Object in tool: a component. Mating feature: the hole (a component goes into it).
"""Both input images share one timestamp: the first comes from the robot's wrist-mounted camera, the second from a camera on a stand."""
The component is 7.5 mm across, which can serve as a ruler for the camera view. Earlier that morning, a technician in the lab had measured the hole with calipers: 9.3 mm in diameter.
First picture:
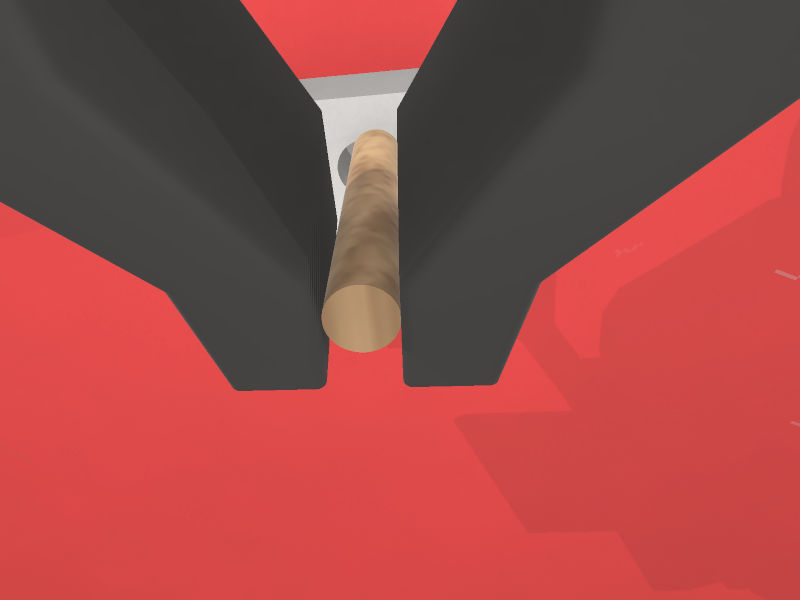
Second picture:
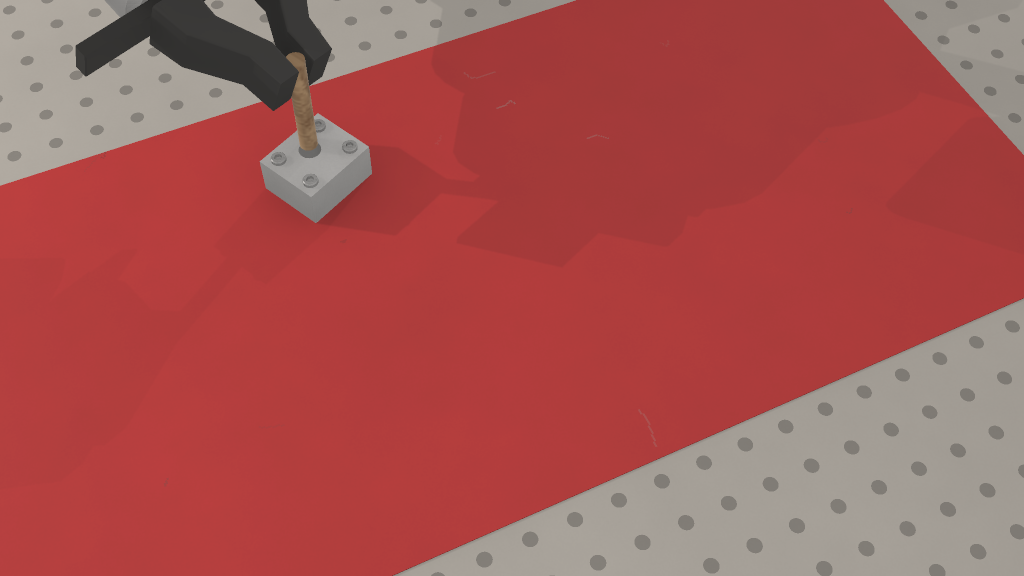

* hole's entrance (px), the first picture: (366, 168)
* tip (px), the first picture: (376, 152)
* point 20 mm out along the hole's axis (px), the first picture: (359, 217)
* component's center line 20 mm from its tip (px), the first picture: (372, 201)
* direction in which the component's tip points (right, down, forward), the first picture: [0.00, -0.51, 0.86]
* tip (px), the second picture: (308, 143)
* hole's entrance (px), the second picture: (309, 149)
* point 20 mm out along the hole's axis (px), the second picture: (304, 116)
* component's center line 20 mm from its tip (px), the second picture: (303, 110)
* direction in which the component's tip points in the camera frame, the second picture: [-0.04, 0.55, 0.83]
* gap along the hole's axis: 0.2 mm
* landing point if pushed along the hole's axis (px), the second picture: (308, 144)
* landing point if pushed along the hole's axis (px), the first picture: (376, 152)
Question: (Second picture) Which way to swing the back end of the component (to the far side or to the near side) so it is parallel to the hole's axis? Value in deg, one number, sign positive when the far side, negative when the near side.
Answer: 0
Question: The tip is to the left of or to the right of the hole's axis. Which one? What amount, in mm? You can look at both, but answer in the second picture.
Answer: 0.0 mm
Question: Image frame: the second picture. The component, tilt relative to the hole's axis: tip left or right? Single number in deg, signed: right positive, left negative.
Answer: -1
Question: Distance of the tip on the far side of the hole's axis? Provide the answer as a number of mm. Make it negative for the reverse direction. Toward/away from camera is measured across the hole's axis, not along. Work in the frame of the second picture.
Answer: +3.1
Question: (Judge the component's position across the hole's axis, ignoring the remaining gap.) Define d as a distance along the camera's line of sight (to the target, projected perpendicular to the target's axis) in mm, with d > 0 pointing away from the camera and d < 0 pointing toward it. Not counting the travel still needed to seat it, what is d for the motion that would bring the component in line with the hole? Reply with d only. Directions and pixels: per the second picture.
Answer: -3.1
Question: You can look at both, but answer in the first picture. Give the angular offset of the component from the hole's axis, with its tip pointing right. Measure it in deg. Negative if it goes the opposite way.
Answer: -1
